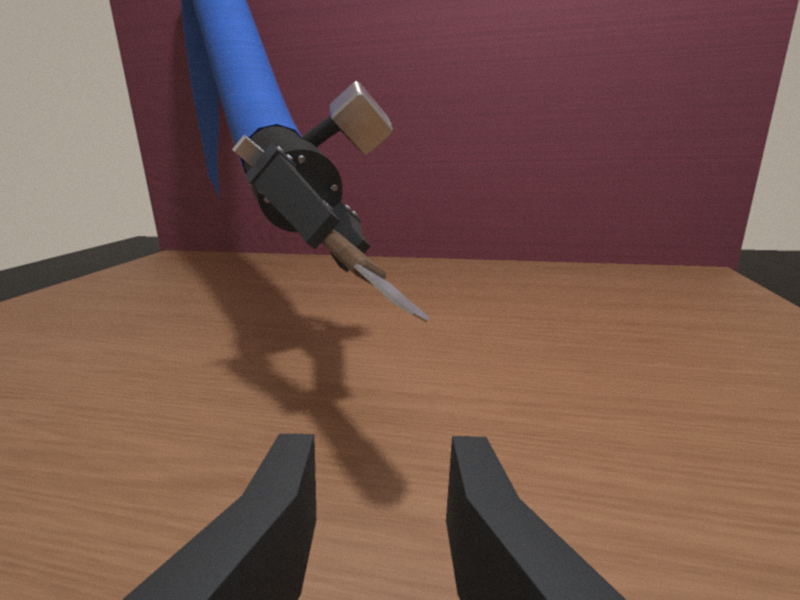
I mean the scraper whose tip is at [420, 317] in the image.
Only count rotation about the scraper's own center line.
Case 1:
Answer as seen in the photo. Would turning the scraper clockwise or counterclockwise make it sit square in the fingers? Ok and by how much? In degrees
6° clockwise
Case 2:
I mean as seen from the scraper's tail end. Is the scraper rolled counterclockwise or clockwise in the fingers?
clockwise
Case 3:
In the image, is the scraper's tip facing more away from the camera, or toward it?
toward
